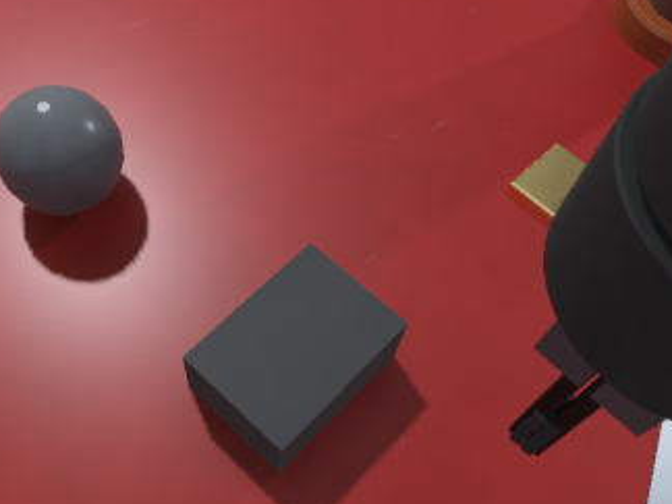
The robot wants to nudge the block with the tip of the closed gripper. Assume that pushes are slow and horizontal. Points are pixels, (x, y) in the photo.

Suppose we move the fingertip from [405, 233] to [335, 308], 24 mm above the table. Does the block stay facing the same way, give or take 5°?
Yes.
